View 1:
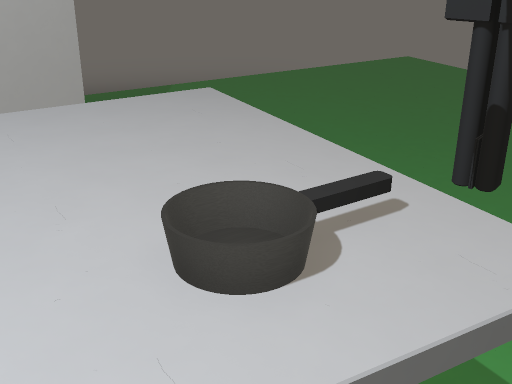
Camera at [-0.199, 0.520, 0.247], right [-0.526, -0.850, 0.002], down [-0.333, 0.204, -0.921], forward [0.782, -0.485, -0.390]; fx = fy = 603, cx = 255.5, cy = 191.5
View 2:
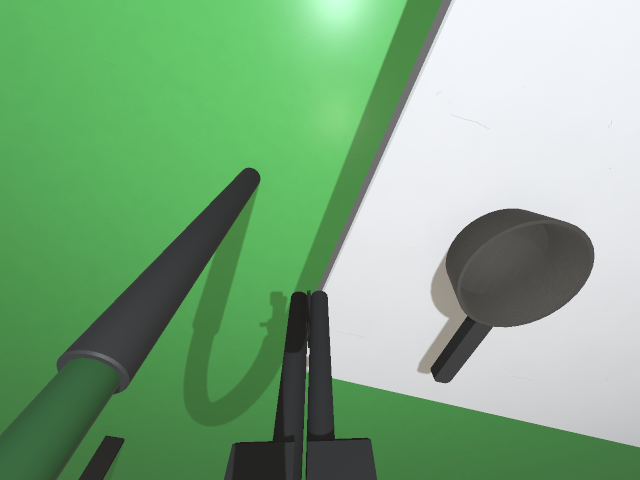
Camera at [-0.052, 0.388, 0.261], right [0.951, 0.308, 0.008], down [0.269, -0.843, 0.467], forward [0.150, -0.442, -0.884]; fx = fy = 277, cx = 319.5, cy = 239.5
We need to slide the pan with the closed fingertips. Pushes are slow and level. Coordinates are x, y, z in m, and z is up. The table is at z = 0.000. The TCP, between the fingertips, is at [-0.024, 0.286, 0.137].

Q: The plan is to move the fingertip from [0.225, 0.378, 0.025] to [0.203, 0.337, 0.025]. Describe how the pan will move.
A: It slides along with almost no turn.
